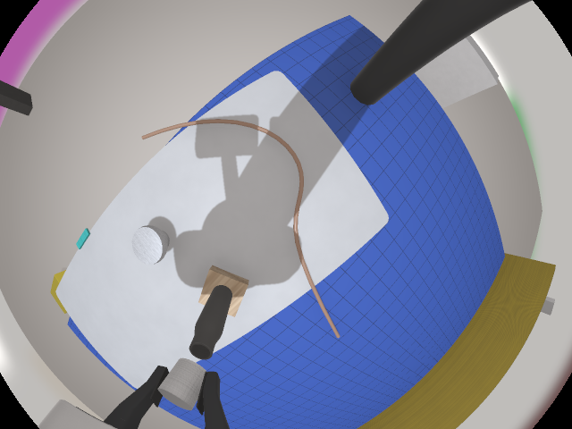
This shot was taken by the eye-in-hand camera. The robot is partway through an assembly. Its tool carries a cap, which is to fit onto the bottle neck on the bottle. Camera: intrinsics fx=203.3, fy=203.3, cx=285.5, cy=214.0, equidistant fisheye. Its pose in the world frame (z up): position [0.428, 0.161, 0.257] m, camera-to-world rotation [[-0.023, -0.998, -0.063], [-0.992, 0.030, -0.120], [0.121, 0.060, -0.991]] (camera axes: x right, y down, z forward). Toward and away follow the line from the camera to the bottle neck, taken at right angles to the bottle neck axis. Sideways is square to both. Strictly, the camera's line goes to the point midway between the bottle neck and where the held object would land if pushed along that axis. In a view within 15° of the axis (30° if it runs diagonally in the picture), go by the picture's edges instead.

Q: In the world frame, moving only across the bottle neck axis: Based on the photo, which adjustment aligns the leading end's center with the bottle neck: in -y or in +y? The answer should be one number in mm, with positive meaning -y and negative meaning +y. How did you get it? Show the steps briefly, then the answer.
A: Move right ≈ 0.4 mm, along [-0.44, -0.90, 0.00]
Move away from the camera ≈ 0.9 mm, along [-0.90, 0.44, 0.00]
y: 0.4 × -0.9 + 0.9 × 0.44 = 0.0 mm
So: 0.0

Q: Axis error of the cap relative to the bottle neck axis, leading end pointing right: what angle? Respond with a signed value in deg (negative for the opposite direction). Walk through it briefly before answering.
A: Leading end at (193, 369)
30 mm back along its center line: (174, 400)
If it were straight, that would be at (183, 399)
The difference has a component of 8.6 px left
At about 1.63 px/mm, that's 8.6 / 1.63 = 5.3 mm
Its rear end leans asin(5.3 / 30) = 10° that way, so its leading end points right
So: 10

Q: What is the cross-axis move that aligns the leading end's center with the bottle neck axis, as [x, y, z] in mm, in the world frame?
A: [-1.0, 0.0, 0.0]

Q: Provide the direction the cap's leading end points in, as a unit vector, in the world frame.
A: [0.15, -0.27, -0.95]

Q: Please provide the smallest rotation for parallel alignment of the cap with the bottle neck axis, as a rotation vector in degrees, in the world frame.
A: [16, 9, 0]

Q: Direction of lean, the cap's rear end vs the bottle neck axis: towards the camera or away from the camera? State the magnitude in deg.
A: 15° away

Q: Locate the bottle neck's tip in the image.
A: (200, 351)

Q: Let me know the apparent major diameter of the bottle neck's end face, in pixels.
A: 25

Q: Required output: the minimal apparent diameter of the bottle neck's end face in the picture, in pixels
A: 16

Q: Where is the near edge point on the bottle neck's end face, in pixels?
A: (203, 344)

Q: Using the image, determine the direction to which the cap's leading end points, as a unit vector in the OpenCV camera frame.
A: [0.15, -0.21, 0.97]

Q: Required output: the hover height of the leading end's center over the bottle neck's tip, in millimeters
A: 22.3

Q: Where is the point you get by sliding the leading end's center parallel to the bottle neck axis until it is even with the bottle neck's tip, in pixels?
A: (200, 350)

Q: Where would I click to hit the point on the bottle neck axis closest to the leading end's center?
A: (194, 370)
